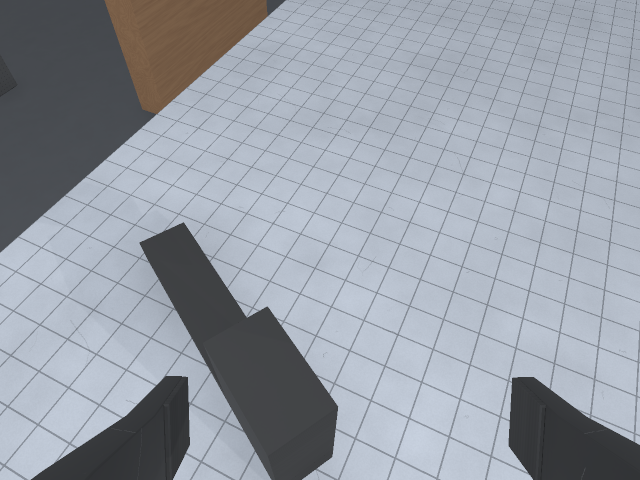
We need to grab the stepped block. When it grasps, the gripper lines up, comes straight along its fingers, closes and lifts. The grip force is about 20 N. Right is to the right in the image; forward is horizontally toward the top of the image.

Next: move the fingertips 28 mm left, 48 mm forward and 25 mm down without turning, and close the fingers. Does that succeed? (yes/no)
no

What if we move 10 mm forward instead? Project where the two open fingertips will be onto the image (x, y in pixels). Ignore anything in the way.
(195, 376) and (501, 377)

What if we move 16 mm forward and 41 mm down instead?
(219, 403) and (464, 404)

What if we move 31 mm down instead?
(209, 441) and (481, 441)

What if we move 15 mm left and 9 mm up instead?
(129, 399) and (468, 400)

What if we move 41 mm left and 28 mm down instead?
(87, 437) and (364, 438)

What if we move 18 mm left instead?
(129, 410) and (450, 411)

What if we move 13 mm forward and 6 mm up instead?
(192, 360) and (505, 361)
